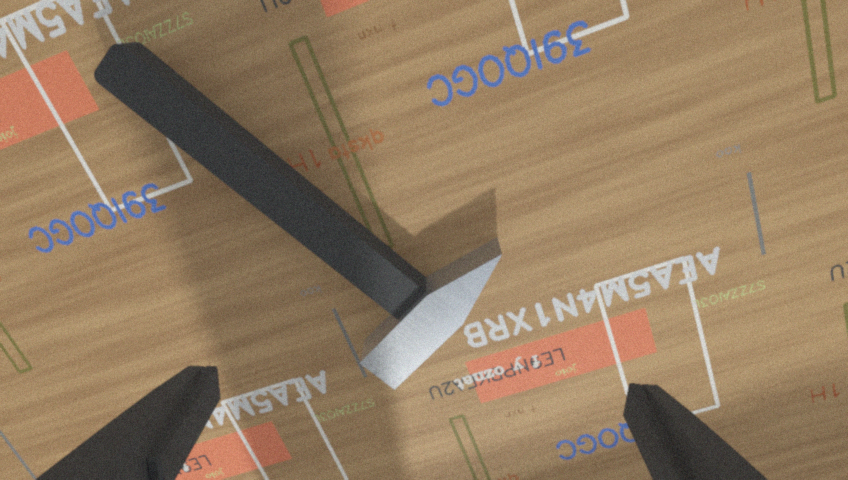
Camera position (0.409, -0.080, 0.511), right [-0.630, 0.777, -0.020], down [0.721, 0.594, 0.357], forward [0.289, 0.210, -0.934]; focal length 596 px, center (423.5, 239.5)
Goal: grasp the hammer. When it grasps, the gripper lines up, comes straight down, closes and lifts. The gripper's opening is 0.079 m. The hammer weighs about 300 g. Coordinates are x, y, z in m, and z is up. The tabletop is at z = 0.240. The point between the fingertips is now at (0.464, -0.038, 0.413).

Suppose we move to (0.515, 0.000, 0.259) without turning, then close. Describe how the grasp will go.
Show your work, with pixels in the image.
Open fingertips: (340, 309) and (507, 316)
Their height above the table: 0.019 m
Way in: clear.
The fingers overlap it by 0.004 m from their tips.
Width at the pads: 0.031 m
Once gripped, the pads press on it about 10° from head-on.
Weight: about 300 g
Center of mass: (408, 304), 0.015 m horizontally from the middle of where it's gripped
The pads can hold that.
Answer: It's held firmly, and lifts cleanly.

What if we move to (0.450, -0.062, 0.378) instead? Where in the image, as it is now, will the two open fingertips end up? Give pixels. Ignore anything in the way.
(214, 201) and (550, 214)

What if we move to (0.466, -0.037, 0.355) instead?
(287, 272) and (562, 283)

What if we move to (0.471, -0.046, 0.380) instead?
(224, 307) and (542, 320)

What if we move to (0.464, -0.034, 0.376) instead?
(281, 306) and (593, 319)
